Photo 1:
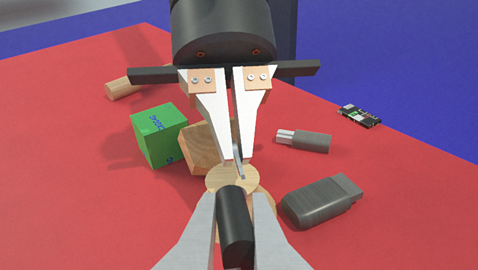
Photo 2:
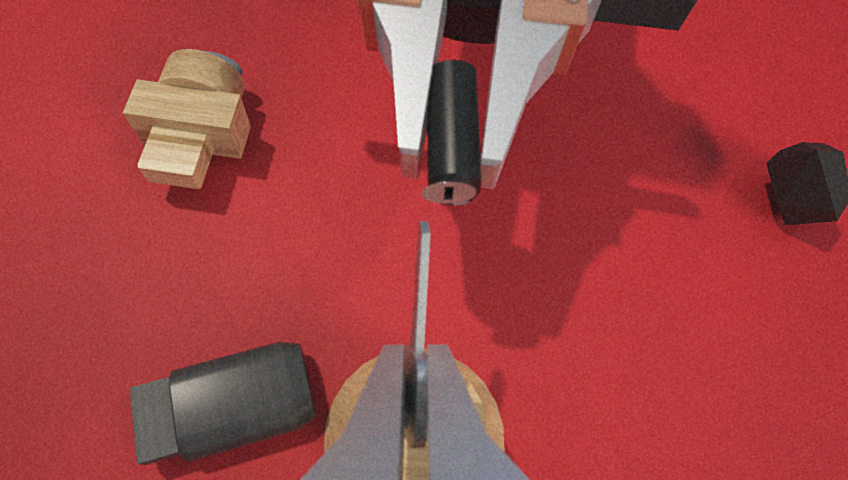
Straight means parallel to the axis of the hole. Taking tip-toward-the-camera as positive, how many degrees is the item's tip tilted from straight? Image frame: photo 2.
19 degrees
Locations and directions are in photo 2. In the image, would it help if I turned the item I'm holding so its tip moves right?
No
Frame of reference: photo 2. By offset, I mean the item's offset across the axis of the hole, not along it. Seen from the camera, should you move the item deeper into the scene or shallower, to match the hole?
Deeper
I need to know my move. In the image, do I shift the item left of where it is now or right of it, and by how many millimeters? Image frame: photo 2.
Right of it, 6.6 mm
